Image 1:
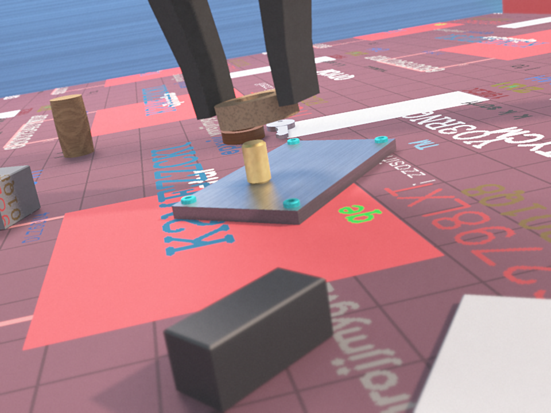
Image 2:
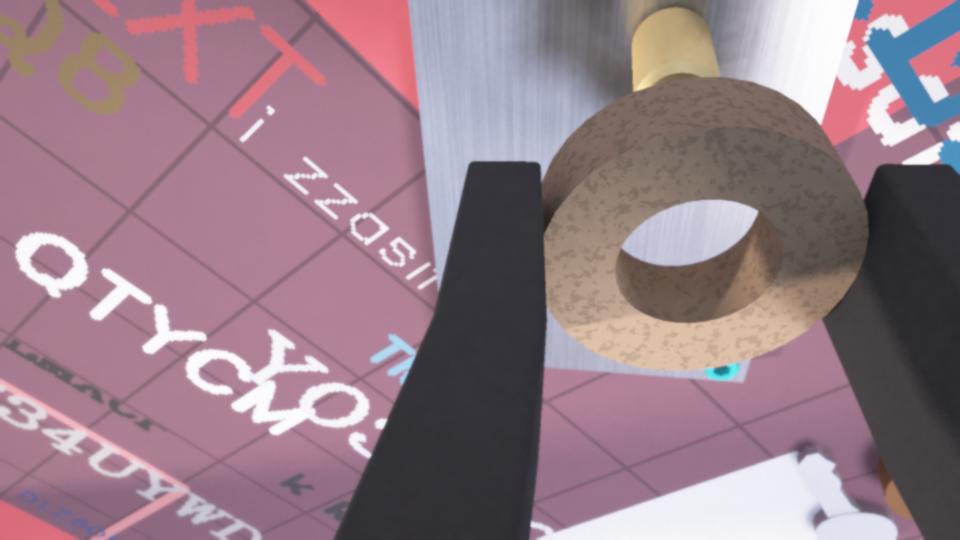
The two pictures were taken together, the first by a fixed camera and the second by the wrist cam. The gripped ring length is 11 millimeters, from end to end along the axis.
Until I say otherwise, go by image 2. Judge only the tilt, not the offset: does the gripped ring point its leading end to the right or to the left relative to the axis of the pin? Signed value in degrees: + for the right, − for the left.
-5
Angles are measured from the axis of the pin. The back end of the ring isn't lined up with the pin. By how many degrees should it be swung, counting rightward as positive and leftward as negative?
-5°
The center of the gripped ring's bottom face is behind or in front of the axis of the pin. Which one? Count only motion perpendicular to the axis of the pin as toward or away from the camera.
Behind
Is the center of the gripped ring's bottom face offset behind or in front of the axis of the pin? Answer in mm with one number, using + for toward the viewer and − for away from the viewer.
-10.8
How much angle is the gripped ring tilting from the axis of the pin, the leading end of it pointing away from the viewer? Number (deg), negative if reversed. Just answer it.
-2
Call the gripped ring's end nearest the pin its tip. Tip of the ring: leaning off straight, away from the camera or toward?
Toward
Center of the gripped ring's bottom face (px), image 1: (260, 120)
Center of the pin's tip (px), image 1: (253, 142)
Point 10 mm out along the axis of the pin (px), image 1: (249, 120)
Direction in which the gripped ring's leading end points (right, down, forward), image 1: [0.23, 0.94, 0.25]
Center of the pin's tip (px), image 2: (678, 105)
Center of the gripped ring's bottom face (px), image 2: (682, 209)
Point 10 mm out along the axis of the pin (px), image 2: (684, 147)
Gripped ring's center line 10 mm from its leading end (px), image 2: (696, 260)
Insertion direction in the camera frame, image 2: [0.13, -0.66, 0.74]
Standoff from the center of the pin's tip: 7.5 mm
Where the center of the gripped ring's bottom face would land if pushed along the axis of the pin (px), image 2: (678, 176)
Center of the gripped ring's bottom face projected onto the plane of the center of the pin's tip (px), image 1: (262, 136)
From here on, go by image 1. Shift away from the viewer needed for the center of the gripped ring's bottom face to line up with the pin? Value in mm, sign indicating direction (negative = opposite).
-9.8
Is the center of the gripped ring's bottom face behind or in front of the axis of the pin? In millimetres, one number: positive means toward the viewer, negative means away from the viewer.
-9.8
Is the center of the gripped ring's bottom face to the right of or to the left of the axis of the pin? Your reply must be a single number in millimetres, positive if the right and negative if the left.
4.6
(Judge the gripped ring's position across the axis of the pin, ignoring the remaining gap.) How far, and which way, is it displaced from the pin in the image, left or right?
4.6 mm right
